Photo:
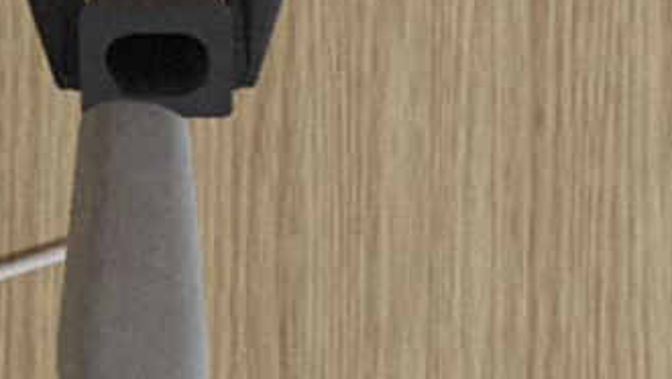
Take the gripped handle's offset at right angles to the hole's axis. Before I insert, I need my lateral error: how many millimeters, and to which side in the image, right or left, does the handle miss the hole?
2.6 mm, left

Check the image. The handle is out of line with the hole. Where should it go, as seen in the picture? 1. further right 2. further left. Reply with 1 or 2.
1

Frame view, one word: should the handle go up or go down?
up

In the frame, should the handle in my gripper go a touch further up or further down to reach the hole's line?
up

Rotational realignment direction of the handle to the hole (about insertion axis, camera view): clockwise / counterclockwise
counterclockwise

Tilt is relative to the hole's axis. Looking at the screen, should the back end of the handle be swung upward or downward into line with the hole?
upward

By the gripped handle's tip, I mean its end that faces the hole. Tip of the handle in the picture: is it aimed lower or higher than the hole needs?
higher
